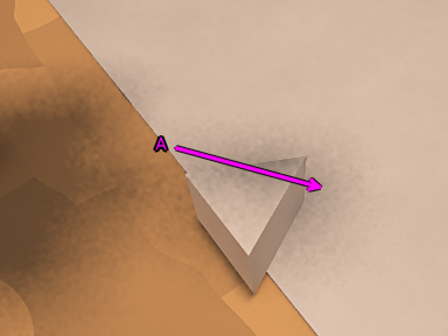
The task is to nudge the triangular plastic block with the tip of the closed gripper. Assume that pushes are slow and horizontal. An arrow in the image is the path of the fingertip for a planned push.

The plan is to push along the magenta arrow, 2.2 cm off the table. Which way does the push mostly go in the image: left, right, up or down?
right

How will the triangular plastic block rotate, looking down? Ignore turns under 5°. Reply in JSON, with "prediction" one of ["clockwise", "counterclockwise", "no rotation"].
{"prediction": "clockwise"}
